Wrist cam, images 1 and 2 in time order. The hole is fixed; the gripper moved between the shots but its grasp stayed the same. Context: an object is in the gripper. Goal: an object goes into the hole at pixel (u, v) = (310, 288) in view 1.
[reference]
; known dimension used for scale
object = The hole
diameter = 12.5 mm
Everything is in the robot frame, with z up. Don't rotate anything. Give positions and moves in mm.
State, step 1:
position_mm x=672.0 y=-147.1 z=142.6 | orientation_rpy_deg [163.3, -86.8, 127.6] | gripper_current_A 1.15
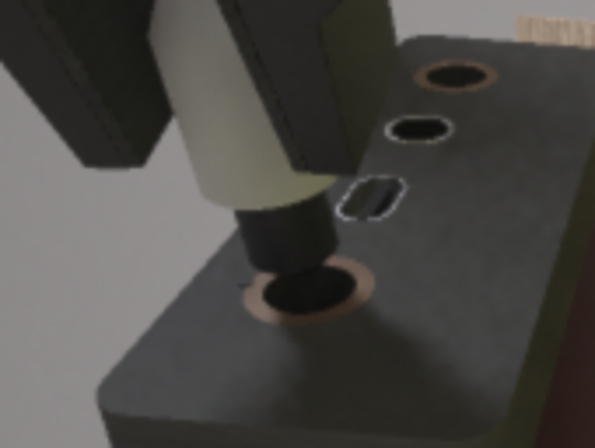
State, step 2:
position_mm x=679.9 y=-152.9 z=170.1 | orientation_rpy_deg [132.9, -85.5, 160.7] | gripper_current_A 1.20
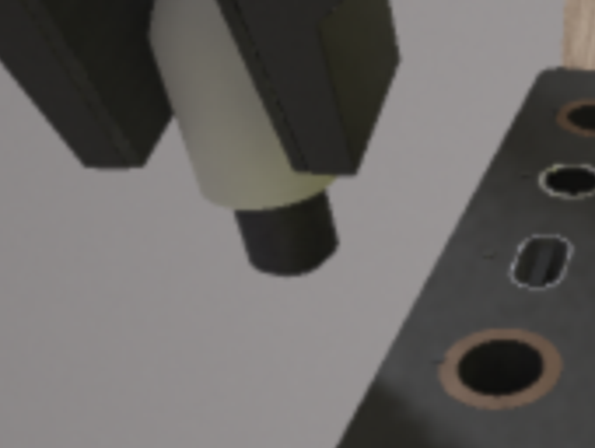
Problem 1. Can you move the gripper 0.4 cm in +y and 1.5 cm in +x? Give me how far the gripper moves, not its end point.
x=15.0 y=4.0 z=0.0
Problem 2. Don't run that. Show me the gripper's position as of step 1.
x=672.0 y=-147.1 z=142.6
